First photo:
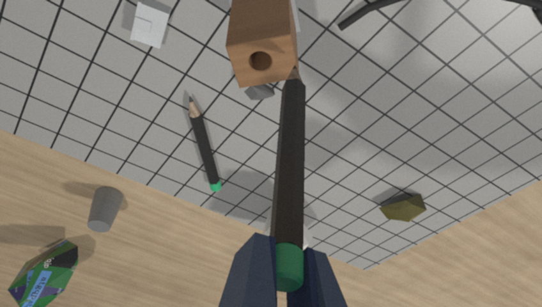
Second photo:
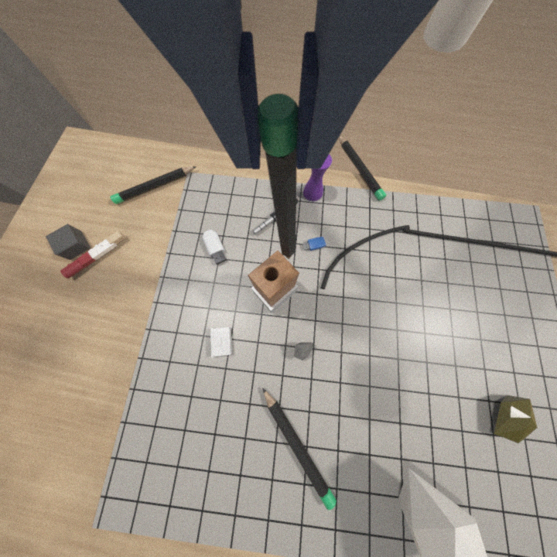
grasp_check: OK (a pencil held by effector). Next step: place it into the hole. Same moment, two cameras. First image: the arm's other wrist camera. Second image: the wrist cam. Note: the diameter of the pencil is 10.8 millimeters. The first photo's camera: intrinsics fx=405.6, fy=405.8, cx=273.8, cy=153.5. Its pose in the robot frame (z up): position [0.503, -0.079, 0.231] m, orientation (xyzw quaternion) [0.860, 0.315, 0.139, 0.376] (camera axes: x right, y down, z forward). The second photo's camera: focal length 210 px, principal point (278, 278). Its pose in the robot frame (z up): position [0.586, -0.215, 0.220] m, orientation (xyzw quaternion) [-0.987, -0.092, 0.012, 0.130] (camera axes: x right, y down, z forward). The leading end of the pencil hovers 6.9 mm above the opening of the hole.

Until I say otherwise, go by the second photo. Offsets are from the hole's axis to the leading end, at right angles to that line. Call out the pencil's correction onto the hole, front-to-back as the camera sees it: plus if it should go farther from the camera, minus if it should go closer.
-10.3 mm

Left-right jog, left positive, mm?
13.3 mm

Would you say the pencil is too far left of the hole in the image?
No

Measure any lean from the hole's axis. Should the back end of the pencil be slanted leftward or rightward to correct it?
It should be slanted rightward.

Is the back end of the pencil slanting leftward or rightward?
It slants leftward.
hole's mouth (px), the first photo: (260, 61)
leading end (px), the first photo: (294, 66)
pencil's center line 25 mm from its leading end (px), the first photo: (293, 98)
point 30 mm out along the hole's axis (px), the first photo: (258, 101)
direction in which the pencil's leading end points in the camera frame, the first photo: [0.06, -0.71, 0.70]
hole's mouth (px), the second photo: (271, 273)
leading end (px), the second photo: (288, 258)
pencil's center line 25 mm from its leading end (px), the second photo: (287, 245)
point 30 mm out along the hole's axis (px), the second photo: (269, 260)
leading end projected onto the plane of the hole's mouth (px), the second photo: (288, 261)
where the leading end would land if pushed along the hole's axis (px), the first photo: (294, 58)

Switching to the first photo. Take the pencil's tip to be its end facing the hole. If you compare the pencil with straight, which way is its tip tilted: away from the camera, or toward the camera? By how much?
Away from the camera, 2 degrees

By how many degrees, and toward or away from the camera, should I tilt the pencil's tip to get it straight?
2 degrees, toward the camera.
